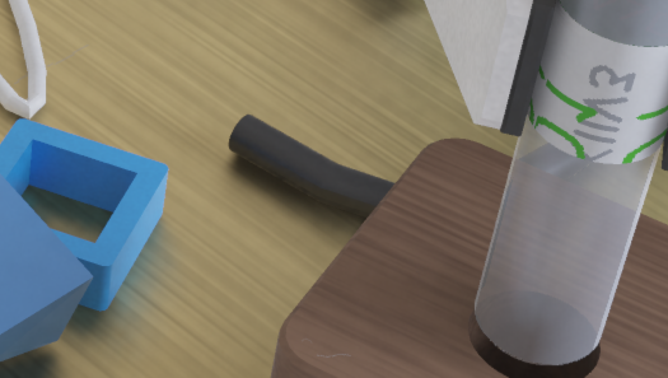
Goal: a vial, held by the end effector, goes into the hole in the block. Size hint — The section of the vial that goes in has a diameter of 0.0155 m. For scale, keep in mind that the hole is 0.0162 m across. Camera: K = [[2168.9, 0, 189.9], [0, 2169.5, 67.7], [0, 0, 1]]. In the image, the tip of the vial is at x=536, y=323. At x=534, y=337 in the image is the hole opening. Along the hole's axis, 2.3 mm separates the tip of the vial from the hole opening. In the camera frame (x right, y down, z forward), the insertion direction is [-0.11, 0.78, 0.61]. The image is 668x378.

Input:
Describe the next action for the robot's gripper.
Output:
It's lined up and straight, so slide it straight in.
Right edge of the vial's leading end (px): x=592, y=340
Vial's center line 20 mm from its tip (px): x=572, y=199
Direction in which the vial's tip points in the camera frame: [-0.11, 0.78, 0.61]
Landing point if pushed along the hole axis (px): x=532, y=336
